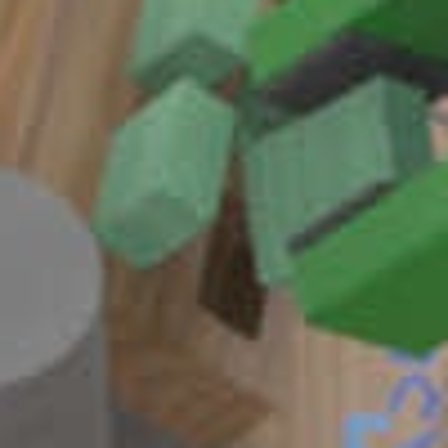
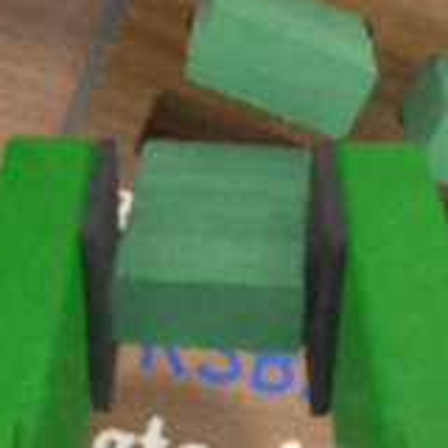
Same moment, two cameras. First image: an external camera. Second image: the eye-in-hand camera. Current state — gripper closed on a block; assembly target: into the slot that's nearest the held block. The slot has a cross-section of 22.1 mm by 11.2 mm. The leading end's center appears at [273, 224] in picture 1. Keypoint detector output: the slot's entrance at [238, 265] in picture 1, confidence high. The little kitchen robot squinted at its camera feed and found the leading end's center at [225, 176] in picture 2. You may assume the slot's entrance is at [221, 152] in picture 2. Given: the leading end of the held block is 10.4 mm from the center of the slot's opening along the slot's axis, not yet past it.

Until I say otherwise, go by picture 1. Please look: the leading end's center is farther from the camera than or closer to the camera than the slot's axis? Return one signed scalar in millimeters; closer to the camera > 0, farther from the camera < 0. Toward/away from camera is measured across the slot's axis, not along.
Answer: 0.9
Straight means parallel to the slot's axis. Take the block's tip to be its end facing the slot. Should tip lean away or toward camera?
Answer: away
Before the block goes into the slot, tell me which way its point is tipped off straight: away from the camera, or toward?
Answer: Toward
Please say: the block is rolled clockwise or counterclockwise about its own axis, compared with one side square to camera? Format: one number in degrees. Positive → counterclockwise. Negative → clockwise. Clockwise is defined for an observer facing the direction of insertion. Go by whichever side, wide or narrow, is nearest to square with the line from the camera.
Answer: -31
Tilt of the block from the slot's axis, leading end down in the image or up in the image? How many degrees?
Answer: Up, 5°
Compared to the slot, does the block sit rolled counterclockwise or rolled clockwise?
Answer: Counterclockwise
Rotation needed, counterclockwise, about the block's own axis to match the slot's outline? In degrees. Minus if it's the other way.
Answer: -22
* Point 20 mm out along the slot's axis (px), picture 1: [327, 203]
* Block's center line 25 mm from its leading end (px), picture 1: [402, 155]
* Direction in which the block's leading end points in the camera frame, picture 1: [-0.68, 0.48, 0.55]
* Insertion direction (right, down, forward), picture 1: [-0.60, 0.55, 0.59]
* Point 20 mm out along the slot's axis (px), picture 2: [214, 226]
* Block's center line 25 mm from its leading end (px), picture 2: [208, 305]
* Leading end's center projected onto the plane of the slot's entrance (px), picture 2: [228, 141]
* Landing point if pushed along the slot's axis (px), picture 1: [227, 256]
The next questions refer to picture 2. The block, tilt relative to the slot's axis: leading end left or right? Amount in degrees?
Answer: Right, 2°
